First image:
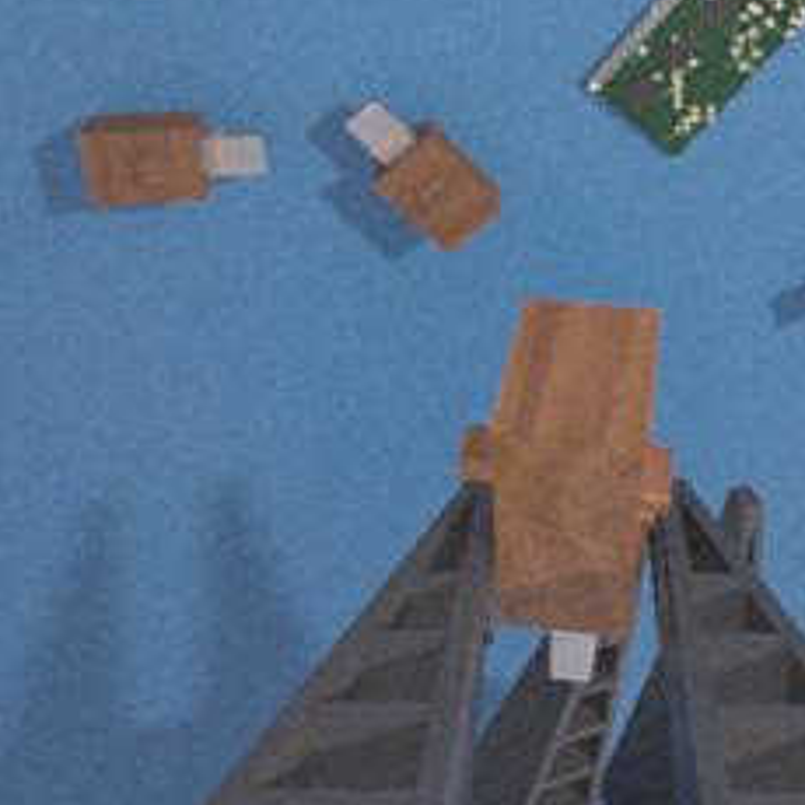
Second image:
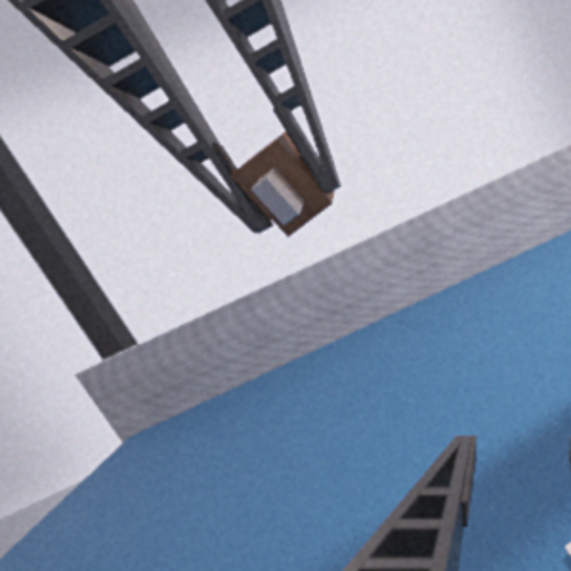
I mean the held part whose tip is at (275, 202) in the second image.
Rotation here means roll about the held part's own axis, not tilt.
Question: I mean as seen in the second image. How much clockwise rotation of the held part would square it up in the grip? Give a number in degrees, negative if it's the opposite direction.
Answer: 7
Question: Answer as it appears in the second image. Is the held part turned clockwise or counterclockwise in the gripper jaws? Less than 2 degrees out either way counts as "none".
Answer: Counterclockwise
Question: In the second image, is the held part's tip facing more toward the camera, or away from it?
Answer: Toward
